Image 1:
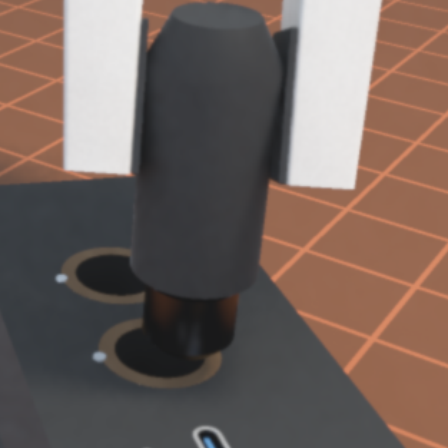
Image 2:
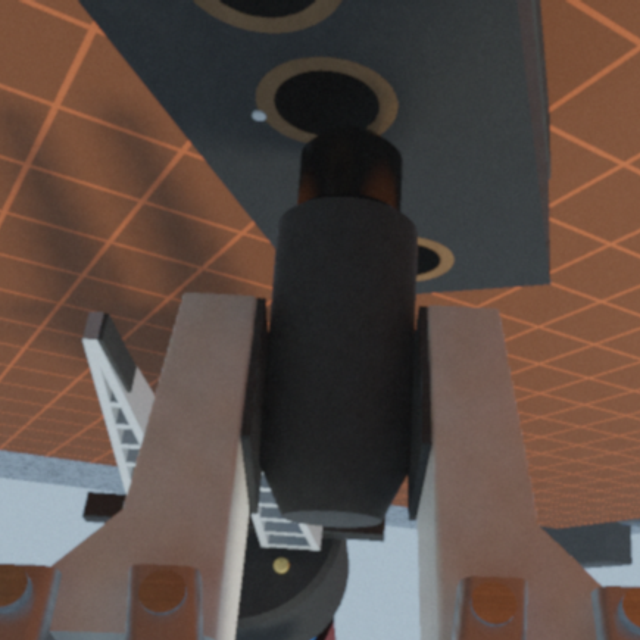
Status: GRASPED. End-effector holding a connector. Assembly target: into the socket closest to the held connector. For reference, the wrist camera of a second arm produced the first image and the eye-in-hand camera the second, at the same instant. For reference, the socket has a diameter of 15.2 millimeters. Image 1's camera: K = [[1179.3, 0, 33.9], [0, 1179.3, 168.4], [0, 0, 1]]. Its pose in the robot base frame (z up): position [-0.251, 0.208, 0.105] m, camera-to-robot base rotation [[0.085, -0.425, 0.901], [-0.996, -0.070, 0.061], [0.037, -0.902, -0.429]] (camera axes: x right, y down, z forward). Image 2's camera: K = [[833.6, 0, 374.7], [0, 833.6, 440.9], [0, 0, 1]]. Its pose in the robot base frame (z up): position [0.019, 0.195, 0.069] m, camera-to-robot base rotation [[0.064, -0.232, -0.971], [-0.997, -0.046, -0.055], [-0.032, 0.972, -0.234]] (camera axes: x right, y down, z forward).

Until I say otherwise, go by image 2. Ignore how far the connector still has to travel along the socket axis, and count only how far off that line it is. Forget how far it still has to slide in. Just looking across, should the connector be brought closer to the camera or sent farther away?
closer

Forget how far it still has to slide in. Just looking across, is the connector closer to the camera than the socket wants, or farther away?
farther away

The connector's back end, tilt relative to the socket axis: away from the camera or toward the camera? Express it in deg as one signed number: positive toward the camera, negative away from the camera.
+1

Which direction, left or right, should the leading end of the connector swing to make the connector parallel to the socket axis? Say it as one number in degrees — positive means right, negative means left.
-1

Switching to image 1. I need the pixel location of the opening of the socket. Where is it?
[159, 351]

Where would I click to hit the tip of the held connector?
[186, 341]

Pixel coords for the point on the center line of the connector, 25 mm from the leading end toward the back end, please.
[200, 202]

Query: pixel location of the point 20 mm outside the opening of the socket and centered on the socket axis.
[170, 246]

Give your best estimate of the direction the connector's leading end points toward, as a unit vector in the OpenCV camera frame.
[-0.03, 0.91, 0.42]

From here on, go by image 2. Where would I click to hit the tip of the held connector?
[352, 147]

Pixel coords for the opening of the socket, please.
[327, 105]

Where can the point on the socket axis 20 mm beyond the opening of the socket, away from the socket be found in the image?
[320, 232]

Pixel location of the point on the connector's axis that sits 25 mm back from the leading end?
[343, 306]

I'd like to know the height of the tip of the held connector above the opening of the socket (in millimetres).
4.5

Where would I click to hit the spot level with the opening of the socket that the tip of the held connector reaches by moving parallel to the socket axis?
[353, 120]

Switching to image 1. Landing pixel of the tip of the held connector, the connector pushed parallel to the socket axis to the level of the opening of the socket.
[184, 364]

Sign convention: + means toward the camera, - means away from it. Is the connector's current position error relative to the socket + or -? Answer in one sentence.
The error is +.
